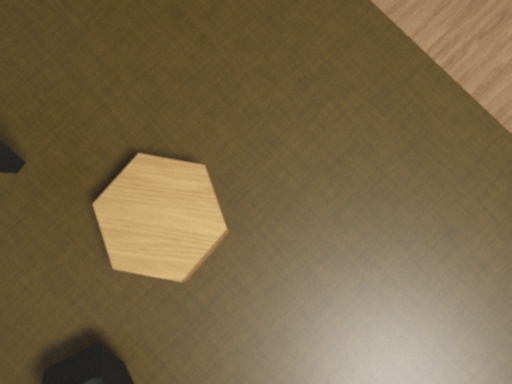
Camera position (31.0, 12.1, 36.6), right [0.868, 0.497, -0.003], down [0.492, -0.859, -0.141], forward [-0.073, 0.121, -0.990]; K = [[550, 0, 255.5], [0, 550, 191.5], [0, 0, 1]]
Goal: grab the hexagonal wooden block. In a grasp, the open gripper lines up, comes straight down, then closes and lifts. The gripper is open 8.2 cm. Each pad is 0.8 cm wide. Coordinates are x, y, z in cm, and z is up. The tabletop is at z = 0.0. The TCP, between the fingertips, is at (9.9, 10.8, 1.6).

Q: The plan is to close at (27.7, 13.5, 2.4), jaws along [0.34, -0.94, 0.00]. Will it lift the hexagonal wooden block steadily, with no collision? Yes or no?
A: No
